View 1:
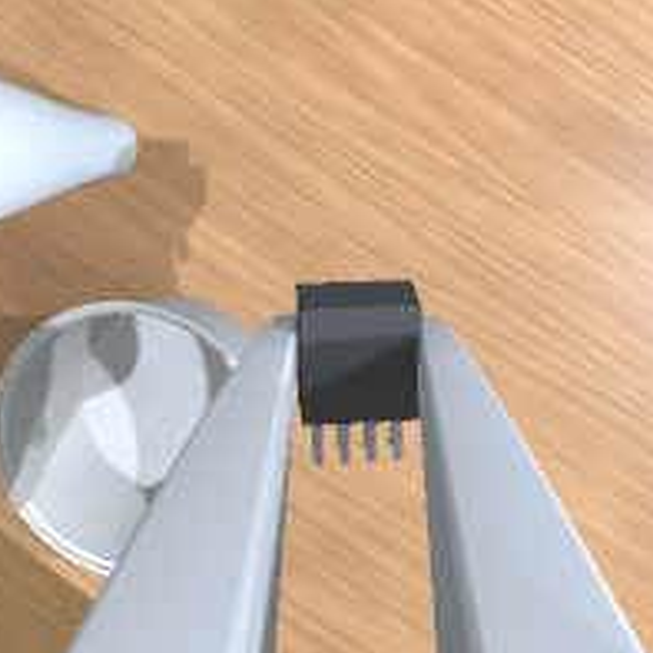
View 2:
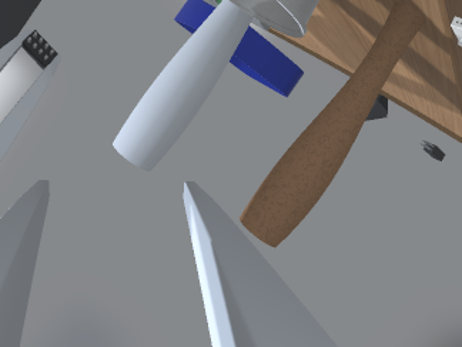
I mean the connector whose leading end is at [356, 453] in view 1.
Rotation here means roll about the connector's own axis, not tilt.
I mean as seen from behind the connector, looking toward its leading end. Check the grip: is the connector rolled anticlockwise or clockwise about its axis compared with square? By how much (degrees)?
6.7 degrees anticlockwise
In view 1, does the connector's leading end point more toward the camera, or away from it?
away
